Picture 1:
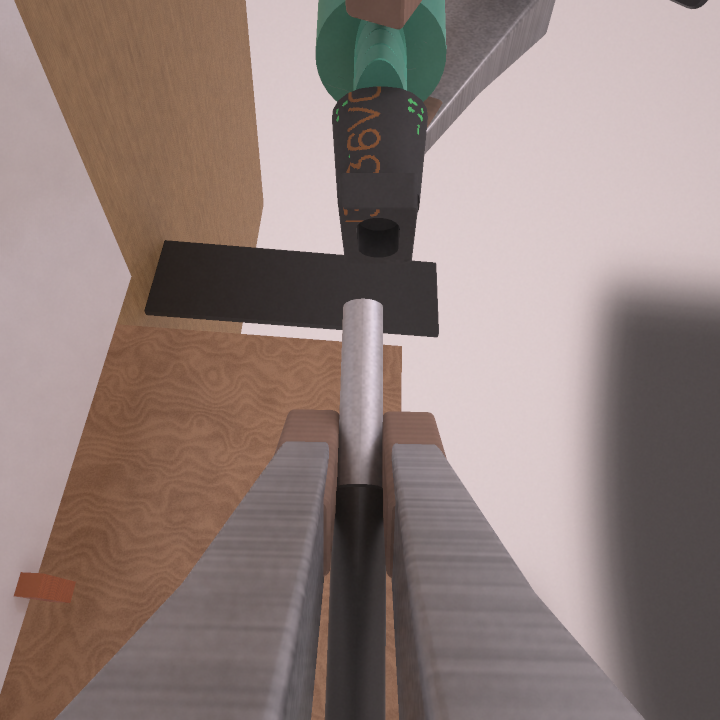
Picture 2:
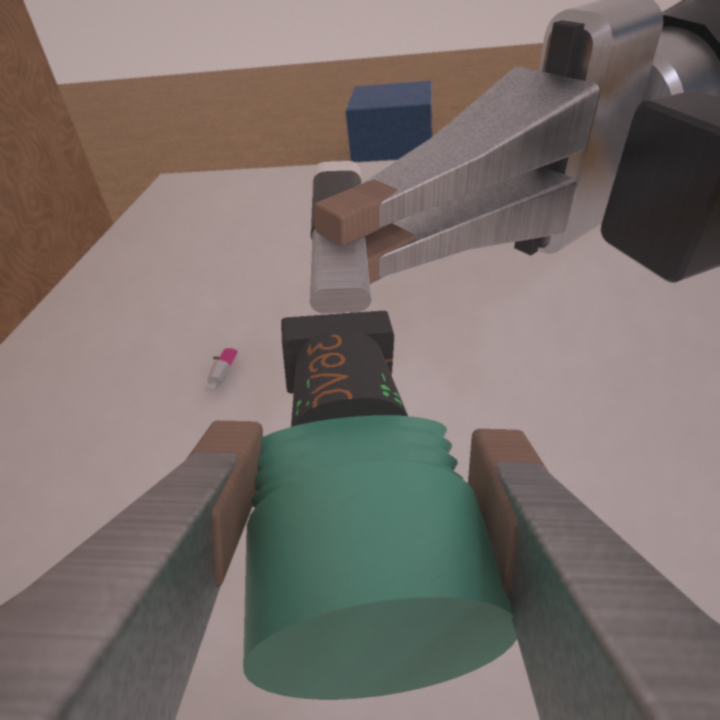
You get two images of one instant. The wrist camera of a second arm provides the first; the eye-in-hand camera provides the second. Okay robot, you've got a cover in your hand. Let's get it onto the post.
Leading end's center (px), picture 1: (378, 239)
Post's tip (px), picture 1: (362, 317)
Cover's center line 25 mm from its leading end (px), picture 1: (379, 141)
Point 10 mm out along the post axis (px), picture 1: (363, 273)
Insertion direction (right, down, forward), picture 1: [-0.02, 0.92, -0.39]
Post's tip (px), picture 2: (340, 300)
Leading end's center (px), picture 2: (335, 340)
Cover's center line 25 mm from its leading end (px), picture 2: (348, 420)
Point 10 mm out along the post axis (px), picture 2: (341, 324)
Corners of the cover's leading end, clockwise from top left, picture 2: (280, 316), (388, 309), (385, 361), (285, 369)
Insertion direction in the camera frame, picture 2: [-0.04, -0.65, 0.76]
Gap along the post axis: 19.5 mm
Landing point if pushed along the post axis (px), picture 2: (334, 291)
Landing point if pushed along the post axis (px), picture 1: (377, 320)
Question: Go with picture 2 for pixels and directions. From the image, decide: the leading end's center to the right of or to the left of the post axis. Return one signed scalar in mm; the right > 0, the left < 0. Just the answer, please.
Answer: -1.4
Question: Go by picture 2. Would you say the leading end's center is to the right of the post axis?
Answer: No
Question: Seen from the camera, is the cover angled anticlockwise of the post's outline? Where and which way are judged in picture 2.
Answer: No
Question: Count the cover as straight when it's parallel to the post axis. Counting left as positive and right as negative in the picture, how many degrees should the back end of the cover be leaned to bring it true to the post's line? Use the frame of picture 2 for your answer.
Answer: 5.0°
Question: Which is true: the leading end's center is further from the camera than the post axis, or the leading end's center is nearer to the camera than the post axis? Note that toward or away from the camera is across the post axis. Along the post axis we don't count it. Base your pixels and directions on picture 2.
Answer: Nearer
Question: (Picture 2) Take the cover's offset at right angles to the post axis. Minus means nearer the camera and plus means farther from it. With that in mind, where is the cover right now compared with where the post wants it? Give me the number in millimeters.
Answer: -2.9 mm
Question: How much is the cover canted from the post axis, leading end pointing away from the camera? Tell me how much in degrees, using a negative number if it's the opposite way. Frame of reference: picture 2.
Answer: +0.3
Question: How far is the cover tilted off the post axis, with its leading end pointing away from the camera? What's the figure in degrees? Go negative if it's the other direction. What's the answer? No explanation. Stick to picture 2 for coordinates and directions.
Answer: +0.3
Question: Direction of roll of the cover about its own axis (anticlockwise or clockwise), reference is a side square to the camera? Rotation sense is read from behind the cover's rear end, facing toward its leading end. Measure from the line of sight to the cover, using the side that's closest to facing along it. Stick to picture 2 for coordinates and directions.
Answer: Clockwise
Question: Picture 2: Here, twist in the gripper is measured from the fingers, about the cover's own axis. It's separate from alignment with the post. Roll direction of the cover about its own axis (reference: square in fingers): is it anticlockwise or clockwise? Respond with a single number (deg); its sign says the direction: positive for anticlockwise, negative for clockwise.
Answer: 0.0
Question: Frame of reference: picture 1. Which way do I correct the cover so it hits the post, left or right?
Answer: left
